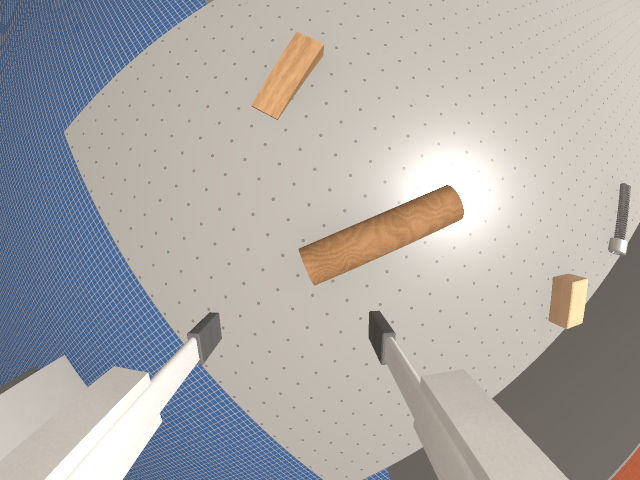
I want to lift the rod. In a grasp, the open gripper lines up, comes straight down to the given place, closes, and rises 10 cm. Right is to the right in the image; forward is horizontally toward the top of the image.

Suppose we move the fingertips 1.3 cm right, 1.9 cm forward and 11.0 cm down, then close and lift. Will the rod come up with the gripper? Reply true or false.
false

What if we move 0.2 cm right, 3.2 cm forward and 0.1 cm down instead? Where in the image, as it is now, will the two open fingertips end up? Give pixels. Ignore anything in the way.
(220, 261) and (374, 258)

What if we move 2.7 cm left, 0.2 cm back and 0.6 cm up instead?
(168, 329) and (313, 334)

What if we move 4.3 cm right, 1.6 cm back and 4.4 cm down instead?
(308, 326) and (417, 320)

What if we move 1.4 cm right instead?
(248, 327) and (396, 323)
